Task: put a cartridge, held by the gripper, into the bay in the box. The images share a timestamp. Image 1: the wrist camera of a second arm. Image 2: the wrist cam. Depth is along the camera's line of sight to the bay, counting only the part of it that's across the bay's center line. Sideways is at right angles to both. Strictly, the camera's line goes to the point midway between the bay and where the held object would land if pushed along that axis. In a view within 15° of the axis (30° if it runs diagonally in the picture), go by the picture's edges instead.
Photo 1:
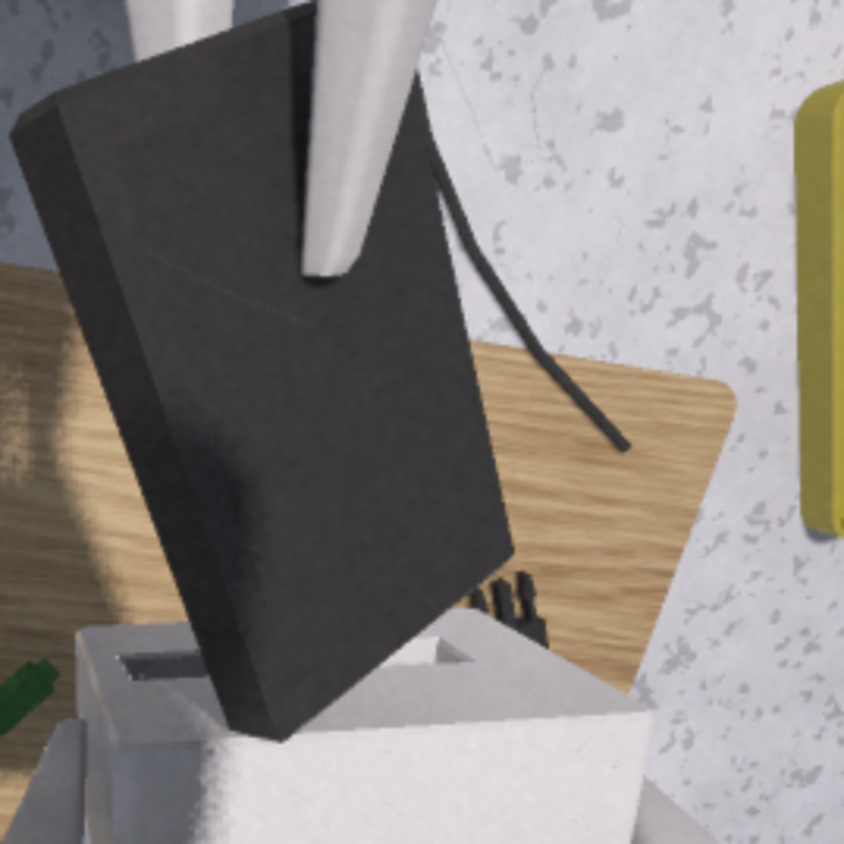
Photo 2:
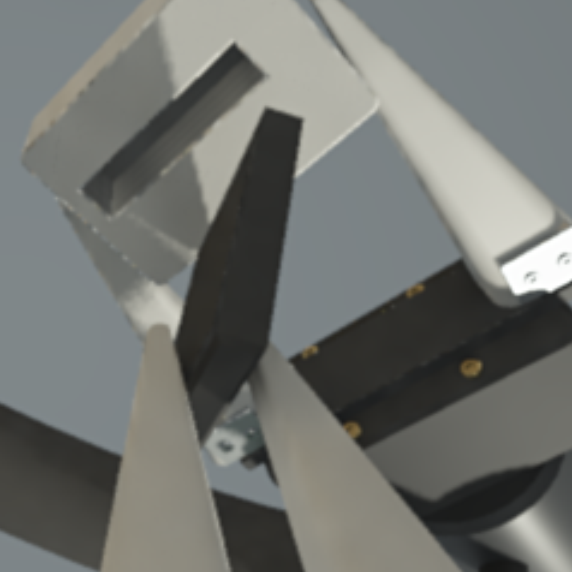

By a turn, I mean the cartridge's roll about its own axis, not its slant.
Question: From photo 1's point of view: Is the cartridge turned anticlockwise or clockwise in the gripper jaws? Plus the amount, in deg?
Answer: 8 degrees clockwise

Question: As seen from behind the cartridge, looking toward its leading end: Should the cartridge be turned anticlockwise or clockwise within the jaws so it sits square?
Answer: anticlockwise

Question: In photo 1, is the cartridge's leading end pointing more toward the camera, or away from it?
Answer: away
